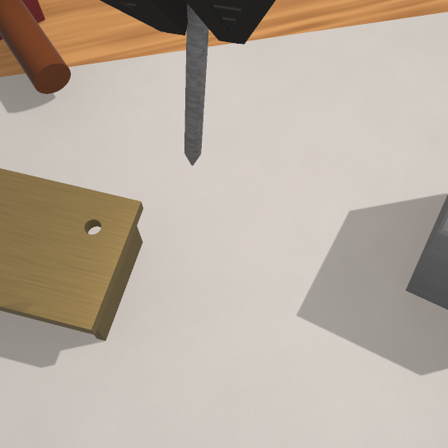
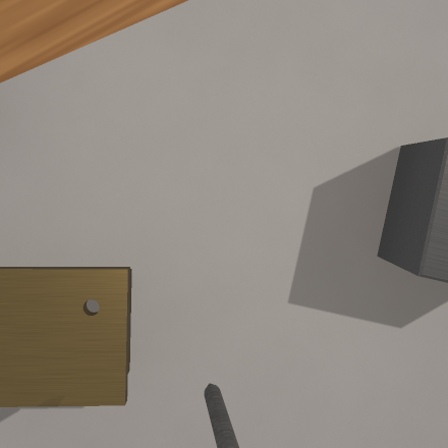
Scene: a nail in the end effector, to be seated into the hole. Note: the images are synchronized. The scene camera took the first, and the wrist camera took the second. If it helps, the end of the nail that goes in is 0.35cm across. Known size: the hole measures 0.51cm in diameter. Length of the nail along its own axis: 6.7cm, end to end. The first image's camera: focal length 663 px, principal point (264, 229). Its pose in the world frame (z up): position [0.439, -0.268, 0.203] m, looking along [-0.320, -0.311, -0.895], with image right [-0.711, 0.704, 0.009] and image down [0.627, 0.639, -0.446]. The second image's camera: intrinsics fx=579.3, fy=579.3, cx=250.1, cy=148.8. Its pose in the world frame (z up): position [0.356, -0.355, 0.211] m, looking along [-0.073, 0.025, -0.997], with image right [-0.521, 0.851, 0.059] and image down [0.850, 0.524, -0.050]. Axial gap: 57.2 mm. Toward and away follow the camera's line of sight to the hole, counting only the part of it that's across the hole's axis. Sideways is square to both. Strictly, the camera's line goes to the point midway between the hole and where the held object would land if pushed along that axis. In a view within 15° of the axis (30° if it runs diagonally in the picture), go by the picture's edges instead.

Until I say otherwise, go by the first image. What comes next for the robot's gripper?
Swing the nail's rear end 5° left and 3° away from the camera, pivoting on its leading end. Move the nail 28.4 mm left and 25.5 mm away from the camera. Then guide it straight in.
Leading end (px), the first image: (192, 164)
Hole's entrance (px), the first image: (92, 226)
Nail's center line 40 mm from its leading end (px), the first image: (197, 38)
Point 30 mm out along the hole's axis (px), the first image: (67, 175)
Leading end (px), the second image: (209, 384)
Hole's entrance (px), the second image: (91, 307)
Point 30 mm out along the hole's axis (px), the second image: (66, 333)
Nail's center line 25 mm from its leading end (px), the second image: (223, 433)
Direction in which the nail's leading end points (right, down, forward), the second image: [-0.17, 0.05, 0.98]
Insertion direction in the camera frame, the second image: [-0.06, 0.05, 1.00]
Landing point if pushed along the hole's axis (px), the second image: (211, 320)
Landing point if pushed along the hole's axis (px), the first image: (209, 268)
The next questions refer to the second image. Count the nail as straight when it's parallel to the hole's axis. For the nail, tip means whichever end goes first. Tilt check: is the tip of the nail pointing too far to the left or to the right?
left
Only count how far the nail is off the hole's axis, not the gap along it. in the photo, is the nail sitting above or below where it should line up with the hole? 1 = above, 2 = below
2
